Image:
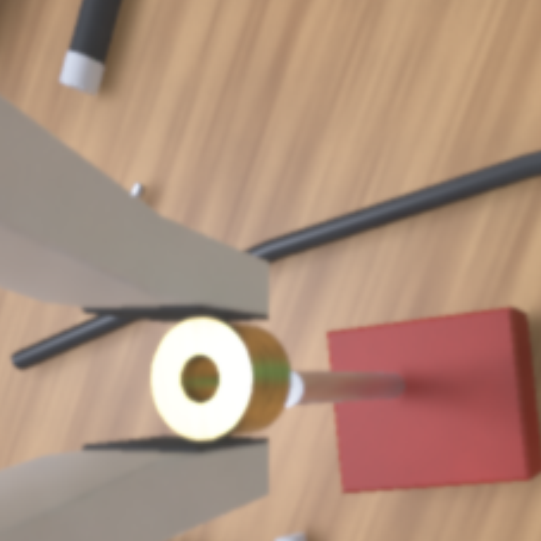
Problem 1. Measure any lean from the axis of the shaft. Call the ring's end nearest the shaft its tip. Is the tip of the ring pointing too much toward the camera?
Yes
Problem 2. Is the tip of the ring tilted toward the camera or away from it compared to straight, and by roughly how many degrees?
Toward the camera, 4.9°
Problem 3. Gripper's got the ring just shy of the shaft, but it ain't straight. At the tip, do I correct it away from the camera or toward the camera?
Away
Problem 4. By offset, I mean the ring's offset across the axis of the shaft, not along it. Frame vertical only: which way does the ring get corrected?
Toward the bottom
